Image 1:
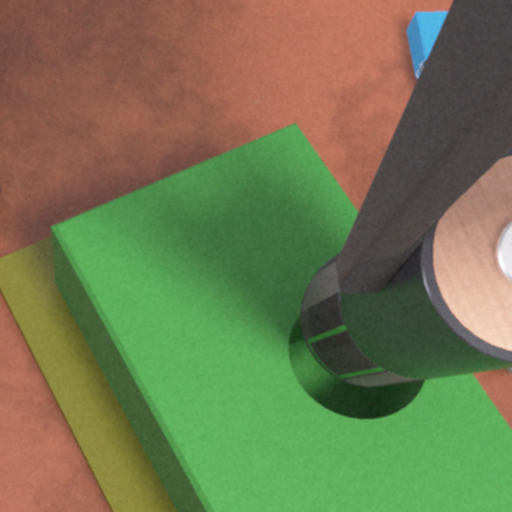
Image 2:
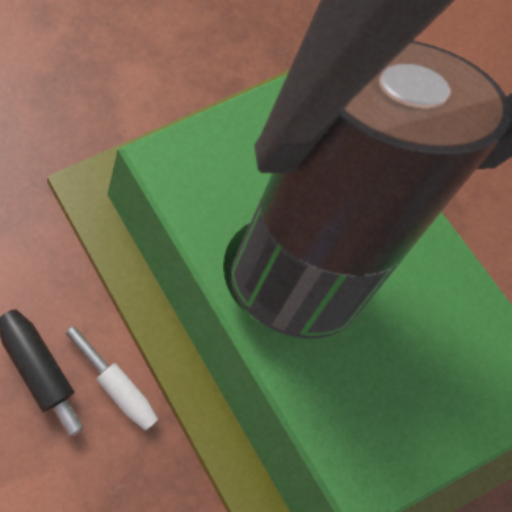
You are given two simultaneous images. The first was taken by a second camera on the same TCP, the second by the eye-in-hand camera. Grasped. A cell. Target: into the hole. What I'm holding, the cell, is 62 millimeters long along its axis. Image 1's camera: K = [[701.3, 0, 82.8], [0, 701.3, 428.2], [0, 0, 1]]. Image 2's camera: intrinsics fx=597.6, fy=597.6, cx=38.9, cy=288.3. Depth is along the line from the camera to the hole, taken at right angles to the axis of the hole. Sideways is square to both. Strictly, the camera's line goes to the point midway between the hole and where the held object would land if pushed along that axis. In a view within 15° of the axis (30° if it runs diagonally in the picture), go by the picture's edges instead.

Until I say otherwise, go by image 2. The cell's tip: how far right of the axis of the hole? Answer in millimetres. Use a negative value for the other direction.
-0.9

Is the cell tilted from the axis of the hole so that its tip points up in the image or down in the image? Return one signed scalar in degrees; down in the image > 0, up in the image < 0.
17.6

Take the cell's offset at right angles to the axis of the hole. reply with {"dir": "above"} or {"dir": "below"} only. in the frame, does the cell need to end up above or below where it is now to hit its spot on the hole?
{"dir": "above"}

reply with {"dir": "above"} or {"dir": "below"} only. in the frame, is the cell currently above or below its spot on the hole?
{"dir": "below"}
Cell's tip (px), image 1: (370, 316)
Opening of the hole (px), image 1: (357, 353)
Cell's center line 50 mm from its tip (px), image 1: (491, 269)
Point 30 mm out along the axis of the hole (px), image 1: (412, 294)
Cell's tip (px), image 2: (294, 285)
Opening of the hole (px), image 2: (283, 271)
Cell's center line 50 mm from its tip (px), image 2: (383, 136)
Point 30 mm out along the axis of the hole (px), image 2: (334, 229)
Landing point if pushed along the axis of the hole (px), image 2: (283, 293)
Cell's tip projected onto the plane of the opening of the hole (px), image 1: (358, 330)

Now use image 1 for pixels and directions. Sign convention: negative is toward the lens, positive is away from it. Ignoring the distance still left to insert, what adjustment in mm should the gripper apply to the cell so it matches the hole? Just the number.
-5.2
